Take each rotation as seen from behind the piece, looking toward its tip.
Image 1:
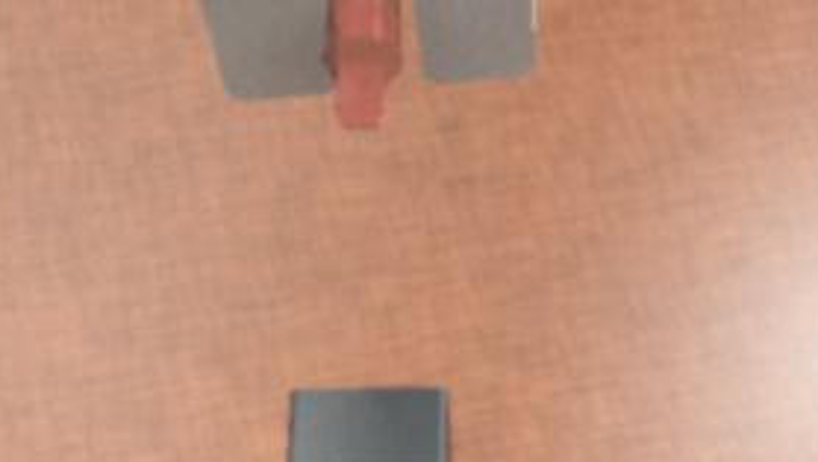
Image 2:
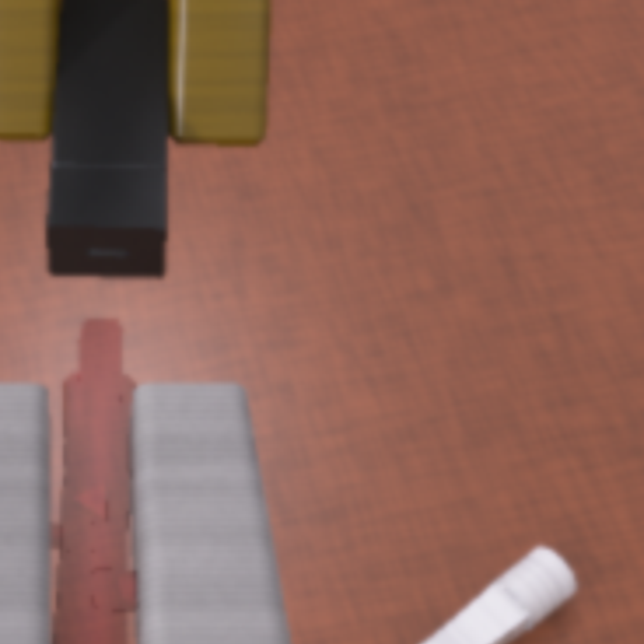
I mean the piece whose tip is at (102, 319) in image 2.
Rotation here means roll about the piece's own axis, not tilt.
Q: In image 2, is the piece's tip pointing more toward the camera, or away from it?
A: Away
